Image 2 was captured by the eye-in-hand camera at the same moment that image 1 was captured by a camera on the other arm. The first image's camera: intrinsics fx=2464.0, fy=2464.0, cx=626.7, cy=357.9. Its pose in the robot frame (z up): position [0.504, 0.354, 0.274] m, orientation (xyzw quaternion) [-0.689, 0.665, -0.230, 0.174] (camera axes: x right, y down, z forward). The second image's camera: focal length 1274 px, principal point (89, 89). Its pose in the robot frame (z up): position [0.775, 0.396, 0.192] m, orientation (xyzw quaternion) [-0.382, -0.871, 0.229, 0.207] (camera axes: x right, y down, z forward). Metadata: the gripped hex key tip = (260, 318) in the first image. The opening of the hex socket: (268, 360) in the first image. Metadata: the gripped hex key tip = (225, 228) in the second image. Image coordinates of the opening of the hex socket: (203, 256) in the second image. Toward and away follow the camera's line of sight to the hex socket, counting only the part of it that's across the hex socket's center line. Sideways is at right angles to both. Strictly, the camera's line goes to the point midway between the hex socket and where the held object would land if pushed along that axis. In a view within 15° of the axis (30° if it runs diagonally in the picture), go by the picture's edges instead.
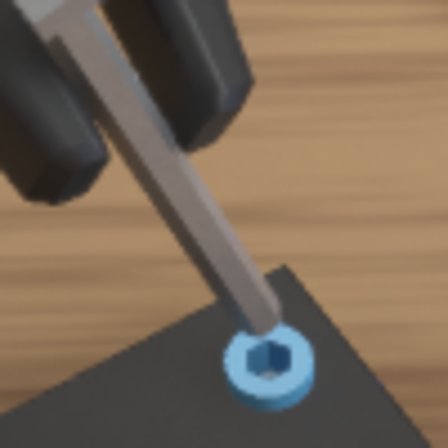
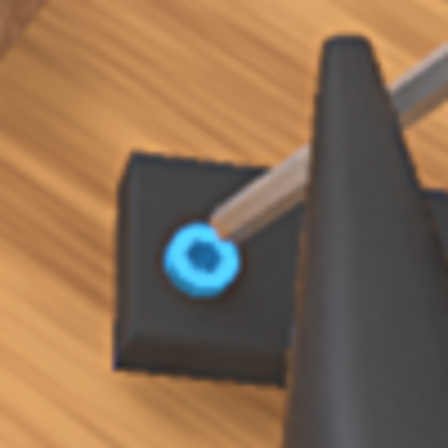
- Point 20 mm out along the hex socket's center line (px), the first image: (262, 266)
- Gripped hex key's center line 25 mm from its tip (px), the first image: (193, 216)
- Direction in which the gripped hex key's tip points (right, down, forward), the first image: [0.17, 0.44, 0.88]
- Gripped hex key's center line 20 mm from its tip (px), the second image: (300, 175)
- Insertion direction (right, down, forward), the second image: [-0.19, 0.56, 0.81]
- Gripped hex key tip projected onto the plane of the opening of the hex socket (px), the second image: (208, 256)
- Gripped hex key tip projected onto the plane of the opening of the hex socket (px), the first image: (263, 363)
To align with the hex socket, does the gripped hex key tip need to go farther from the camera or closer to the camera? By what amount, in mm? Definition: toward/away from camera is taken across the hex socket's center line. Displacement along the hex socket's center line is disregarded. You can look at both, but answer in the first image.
0.4 mm farther
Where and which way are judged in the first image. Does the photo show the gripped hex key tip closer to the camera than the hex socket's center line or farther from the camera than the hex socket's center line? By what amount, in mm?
0.4 mm closer
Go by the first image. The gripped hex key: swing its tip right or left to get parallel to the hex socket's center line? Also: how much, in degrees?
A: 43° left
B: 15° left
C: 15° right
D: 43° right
B
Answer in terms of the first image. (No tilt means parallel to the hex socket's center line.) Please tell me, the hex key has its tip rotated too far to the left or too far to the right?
Too far to the right.
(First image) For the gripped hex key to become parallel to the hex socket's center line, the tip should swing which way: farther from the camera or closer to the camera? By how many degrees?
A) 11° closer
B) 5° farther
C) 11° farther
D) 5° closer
D
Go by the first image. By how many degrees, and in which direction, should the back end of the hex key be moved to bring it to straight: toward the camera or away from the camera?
5°, away from the camera
